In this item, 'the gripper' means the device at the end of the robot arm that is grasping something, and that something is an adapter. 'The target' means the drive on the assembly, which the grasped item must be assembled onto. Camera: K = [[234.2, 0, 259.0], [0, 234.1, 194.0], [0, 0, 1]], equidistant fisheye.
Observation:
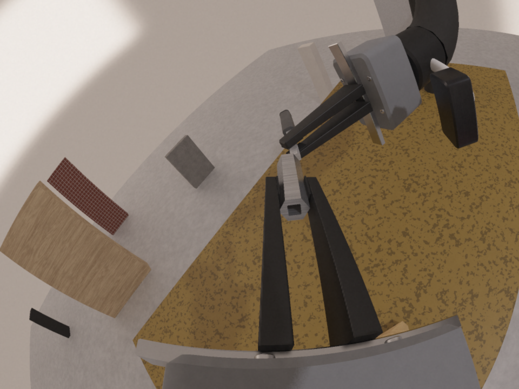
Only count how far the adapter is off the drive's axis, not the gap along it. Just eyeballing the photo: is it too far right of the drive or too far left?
It's too far left.

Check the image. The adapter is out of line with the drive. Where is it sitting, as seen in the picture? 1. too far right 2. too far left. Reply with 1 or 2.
2

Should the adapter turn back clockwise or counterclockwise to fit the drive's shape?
counterclockwise

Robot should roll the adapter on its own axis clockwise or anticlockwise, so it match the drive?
anticlockwise

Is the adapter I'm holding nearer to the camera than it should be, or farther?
It's nearer than it should be.

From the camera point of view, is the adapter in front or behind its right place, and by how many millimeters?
In front, 8 mm

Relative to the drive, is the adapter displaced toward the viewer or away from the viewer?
Toward the viewer
